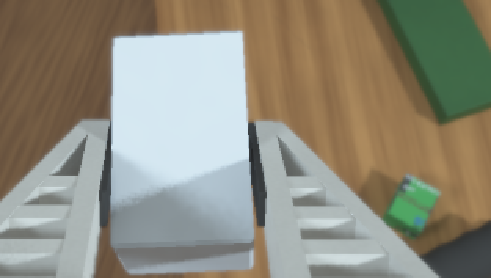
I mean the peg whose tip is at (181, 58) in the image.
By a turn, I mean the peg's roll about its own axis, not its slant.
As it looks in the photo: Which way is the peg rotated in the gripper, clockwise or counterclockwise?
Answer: Counterclockwise
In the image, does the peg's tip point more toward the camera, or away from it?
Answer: Away
